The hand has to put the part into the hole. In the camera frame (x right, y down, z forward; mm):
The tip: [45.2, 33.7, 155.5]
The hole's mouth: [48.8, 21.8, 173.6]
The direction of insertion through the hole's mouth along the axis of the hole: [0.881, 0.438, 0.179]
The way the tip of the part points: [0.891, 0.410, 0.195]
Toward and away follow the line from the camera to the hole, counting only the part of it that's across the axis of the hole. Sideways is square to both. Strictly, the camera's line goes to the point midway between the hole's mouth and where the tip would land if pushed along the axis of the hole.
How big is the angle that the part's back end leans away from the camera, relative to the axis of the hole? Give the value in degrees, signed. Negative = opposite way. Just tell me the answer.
-1
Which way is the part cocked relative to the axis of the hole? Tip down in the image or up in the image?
Up
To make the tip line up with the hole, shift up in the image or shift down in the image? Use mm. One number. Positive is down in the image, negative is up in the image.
-13
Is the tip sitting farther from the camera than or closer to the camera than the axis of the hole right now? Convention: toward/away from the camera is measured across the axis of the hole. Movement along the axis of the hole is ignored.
Closer
